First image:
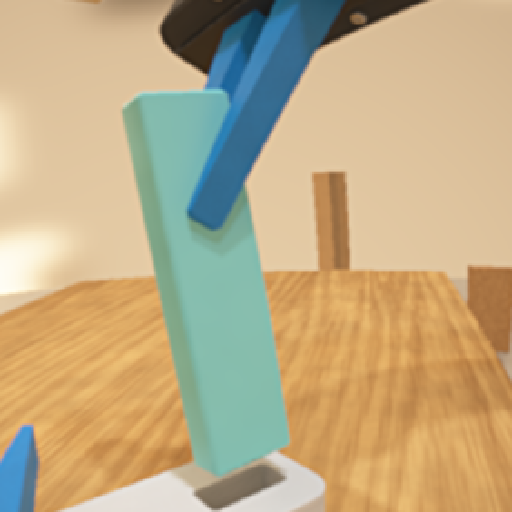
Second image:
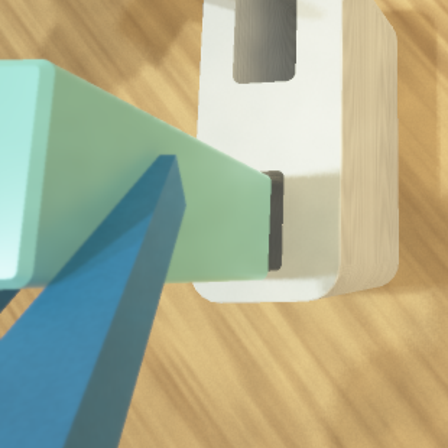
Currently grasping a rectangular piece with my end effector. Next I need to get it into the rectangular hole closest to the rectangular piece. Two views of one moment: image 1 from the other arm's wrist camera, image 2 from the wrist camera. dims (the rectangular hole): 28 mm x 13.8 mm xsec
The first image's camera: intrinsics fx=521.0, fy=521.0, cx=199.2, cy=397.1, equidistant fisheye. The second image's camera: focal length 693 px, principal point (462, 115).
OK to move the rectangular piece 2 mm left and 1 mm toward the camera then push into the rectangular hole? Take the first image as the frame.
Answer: Not yet. Tilt the rectangular piece's rear end 5 degrees right and 6 degrees toward the camera, pivoting on its leading end. Then make that move, and guide it straight in.

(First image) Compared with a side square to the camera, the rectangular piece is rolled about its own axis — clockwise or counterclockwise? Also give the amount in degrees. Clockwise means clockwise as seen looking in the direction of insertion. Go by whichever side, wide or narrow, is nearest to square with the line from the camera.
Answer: 31 degrees counterclockwise
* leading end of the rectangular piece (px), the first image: (243, 456)
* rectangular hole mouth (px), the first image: (240, 485)
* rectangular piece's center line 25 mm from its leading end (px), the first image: (229, 377)
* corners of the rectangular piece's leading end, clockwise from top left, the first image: (199, 466), (265, 438), (287, 445), (218, 477)
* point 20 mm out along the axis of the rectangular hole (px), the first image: (235, 427)
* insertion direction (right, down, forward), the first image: [0.10, 0.92, 0.38]
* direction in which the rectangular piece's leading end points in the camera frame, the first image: [0.19, 0.94, 0.28]
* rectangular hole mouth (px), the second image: (259, 220)
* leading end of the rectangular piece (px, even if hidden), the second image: (245, 227)
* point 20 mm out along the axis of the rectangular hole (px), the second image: (227, 217)
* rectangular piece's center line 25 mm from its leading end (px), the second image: (213, 220)
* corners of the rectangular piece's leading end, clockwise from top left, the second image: (226, 180), (267, 179), (264, 275), (221, 276)
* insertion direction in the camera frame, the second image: [0.12, 0.19, 0.97]
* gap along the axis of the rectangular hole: 10 mm
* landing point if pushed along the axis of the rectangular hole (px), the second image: (259, 228)
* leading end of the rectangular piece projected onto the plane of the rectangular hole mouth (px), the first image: (245, 483)
